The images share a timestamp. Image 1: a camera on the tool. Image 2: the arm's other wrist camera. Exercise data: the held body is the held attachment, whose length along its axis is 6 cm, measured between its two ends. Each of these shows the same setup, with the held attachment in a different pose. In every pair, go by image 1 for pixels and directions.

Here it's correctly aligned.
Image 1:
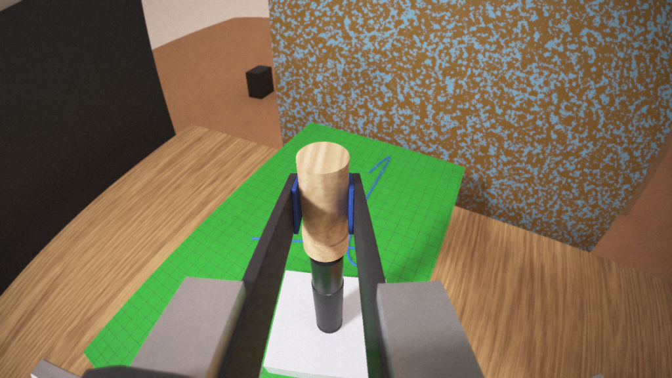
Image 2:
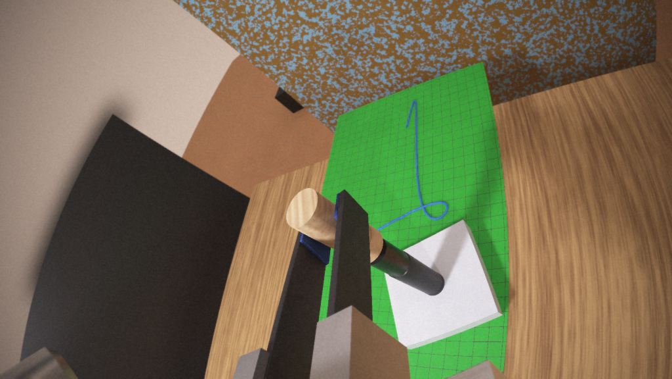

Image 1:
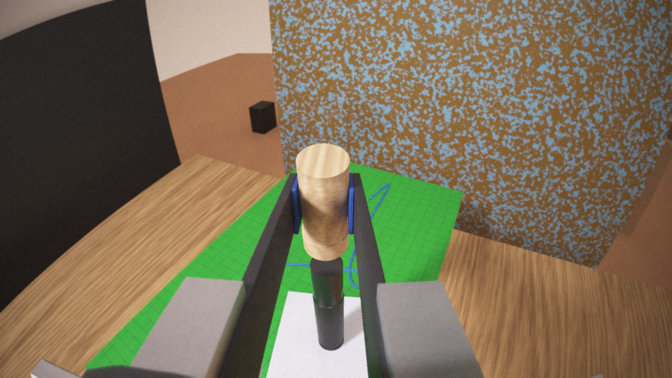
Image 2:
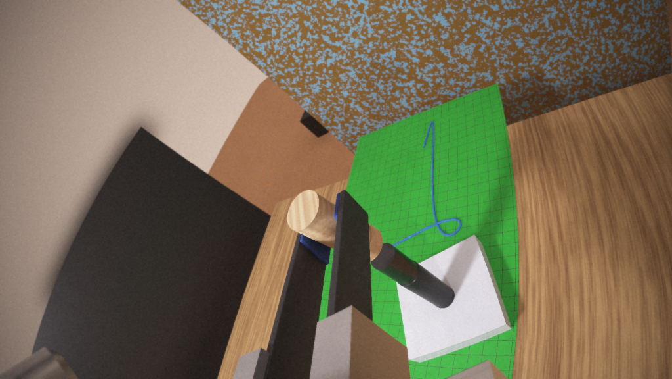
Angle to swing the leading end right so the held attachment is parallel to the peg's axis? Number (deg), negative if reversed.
0
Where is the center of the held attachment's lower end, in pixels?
[325, 242]
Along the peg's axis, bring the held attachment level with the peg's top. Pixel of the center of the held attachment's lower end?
[327, 264]
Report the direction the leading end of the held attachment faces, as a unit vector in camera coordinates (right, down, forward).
[0.00, 0.70, 0.71]
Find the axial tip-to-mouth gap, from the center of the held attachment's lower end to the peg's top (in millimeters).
19

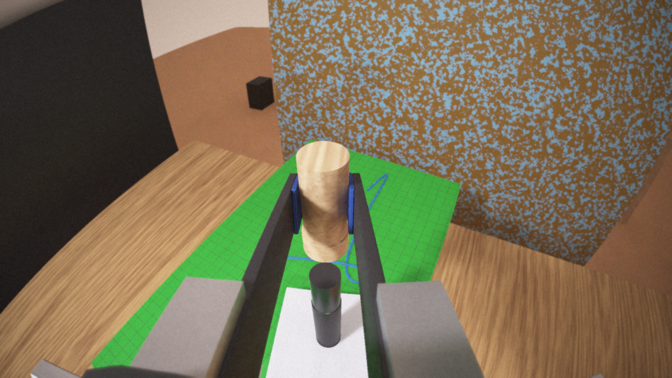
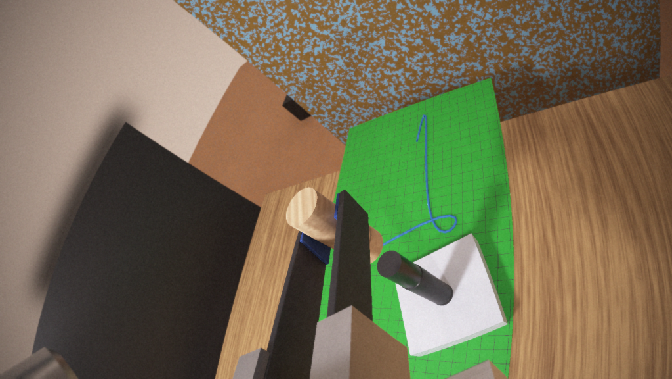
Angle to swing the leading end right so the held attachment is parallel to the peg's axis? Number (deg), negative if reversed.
0
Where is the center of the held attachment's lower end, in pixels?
[325, 244]
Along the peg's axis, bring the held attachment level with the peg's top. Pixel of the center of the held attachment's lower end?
[327, 272]
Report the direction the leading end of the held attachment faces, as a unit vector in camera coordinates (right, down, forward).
[0.00, 0.75, 0.66]
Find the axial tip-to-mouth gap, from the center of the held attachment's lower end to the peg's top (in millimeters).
28

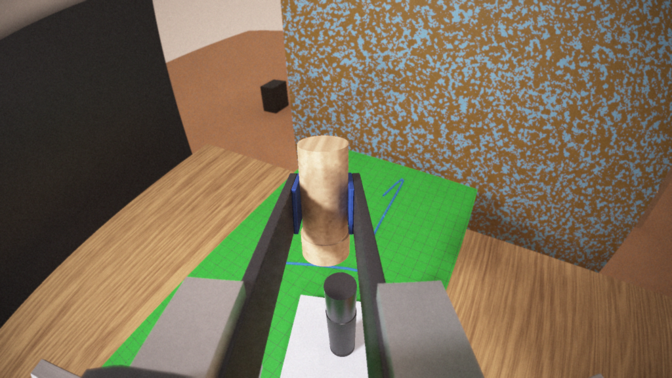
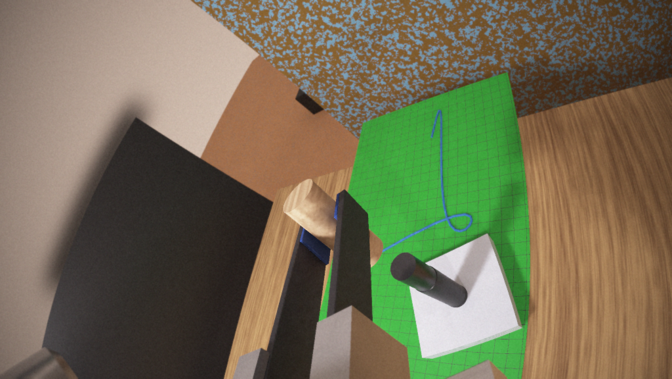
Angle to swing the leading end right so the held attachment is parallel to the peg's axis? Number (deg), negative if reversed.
2
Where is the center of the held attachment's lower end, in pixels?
[326, 251]
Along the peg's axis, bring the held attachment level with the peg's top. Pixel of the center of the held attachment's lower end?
[328, 282]
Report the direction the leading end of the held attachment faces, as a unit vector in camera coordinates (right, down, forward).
[0.01, 0.89, 0.45]
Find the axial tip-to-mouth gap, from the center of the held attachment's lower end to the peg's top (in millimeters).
31

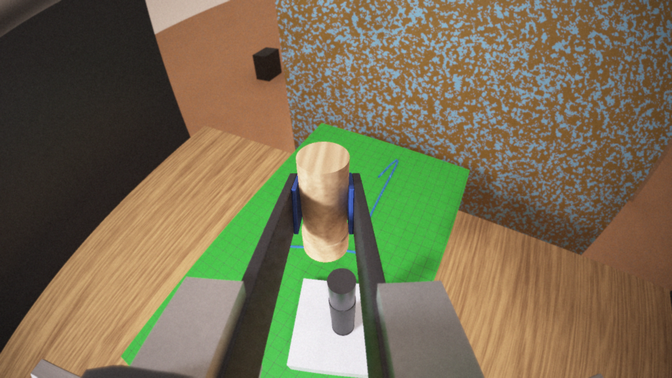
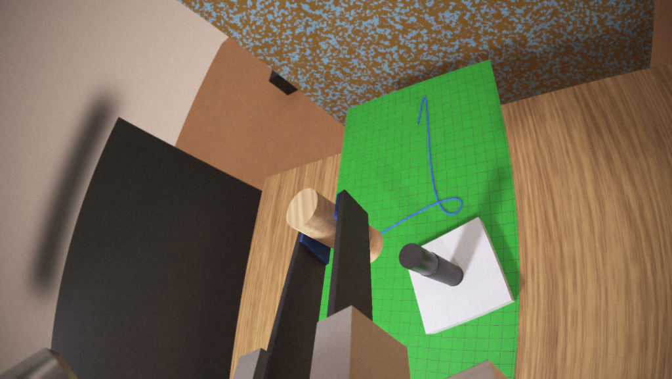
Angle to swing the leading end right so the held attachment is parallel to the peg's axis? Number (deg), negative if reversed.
2
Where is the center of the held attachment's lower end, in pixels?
[325, 243]
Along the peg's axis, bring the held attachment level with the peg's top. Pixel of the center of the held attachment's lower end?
[329, 281]
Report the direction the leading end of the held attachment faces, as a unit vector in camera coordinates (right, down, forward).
[0.00, 0.74, 0.68]
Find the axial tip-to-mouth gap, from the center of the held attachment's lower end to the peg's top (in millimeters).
48

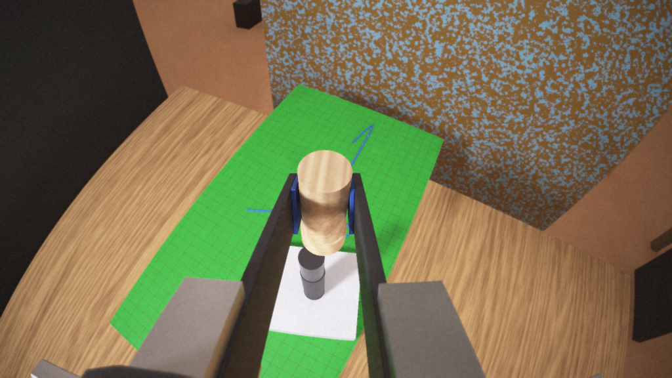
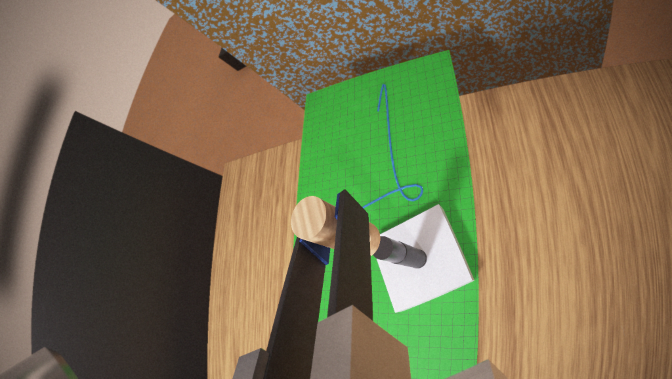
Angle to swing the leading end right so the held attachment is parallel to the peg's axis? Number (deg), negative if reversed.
0
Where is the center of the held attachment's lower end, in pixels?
[323, 236]
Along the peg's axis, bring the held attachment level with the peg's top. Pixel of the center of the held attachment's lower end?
[322, 266]
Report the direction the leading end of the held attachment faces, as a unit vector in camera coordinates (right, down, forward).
[-0.04, 0.58, 0.81]
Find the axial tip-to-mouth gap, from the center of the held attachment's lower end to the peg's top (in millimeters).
57
